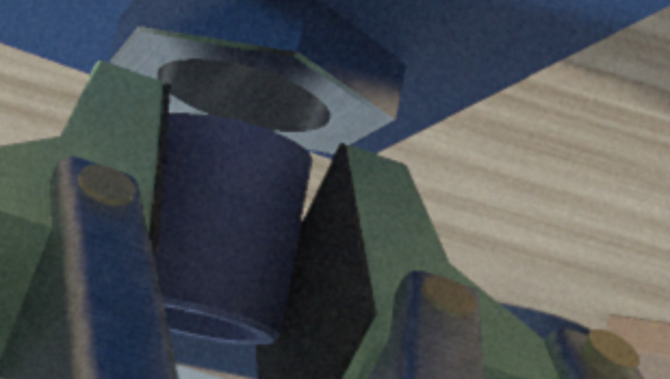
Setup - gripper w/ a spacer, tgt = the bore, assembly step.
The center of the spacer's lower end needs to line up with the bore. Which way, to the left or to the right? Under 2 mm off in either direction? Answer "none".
none
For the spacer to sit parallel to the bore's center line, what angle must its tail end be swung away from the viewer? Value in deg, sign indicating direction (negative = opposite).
-1
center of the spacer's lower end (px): (227,144)
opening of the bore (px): (243,97)
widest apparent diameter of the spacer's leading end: 174 px
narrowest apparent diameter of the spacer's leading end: 48 px
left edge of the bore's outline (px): (156,73)
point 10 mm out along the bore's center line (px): (219,186)
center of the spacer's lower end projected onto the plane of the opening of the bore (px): (239,96)
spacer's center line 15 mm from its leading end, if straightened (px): (189,283)
